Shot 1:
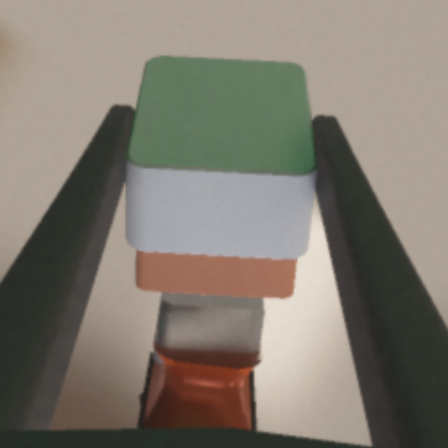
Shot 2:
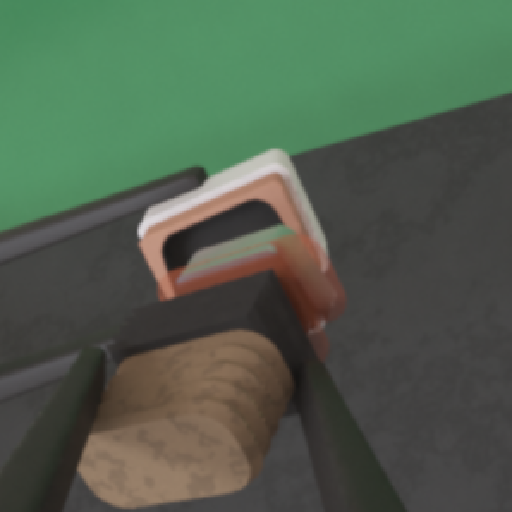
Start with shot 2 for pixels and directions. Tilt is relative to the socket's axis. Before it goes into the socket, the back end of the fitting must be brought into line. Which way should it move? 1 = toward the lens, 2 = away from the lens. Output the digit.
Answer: 1

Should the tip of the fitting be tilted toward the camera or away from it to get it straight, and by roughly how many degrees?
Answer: Away from the camera, 12.7°

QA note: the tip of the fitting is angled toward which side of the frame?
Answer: Right

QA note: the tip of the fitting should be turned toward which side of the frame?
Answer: Left

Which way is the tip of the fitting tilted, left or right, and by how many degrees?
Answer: Right, 12.8 degrees

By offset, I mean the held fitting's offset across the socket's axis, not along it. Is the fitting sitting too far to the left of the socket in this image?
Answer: No

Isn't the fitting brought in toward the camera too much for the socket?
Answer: Yes
